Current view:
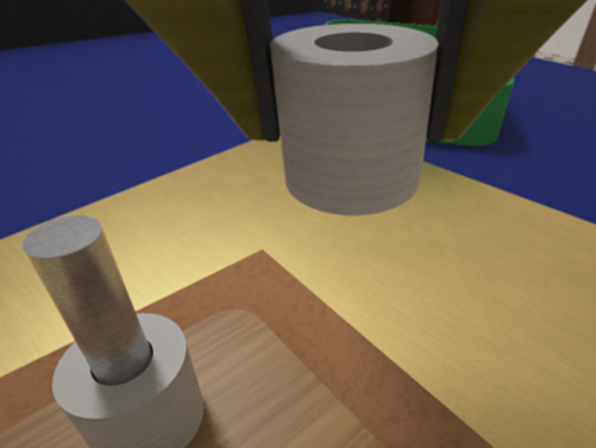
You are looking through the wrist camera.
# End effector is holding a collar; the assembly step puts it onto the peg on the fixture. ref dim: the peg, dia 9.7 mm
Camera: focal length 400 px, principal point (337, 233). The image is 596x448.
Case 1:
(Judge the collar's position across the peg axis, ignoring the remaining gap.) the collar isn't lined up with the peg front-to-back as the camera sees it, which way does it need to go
forward, toward the camera

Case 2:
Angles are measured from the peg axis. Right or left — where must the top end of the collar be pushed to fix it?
It must be pushed to the right.

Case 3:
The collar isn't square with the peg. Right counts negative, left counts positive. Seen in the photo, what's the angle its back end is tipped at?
3°

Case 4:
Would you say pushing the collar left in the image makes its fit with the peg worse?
No

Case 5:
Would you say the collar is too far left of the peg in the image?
No

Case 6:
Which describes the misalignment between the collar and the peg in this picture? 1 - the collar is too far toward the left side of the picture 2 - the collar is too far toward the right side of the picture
2
